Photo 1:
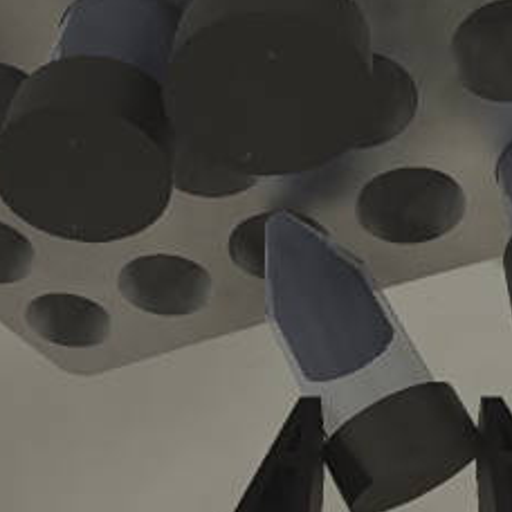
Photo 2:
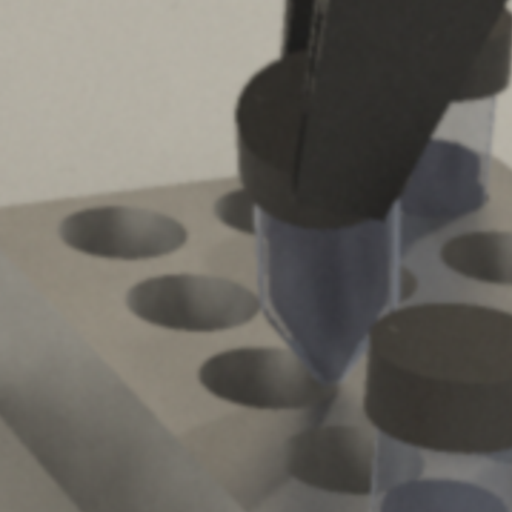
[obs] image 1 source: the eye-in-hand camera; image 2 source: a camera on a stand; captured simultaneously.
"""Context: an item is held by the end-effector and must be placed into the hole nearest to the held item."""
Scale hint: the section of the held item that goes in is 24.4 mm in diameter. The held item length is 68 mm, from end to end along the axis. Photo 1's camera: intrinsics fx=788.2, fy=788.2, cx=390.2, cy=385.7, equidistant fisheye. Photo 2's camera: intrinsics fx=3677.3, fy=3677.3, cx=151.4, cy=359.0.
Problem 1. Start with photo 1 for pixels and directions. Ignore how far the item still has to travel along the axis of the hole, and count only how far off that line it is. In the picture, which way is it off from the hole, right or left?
left

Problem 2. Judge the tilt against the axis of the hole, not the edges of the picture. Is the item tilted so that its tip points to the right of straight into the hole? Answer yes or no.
no

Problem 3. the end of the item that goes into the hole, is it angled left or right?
left

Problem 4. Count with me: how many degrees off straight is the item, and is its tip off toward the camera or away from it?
4 degrees, toward the camera.

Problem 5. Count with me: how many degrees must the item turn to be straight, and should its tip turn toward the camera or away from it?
4 degrees, away from the camera.

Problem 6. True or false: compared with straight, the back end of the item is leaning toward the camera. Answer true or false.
false

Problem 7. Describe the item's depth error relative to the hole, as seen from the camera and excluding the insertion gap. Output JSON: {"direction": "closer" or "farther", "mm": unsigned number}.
{"direction": "closer", "mm": 11.0}

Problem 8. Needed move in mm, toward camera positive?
-11.0 mm
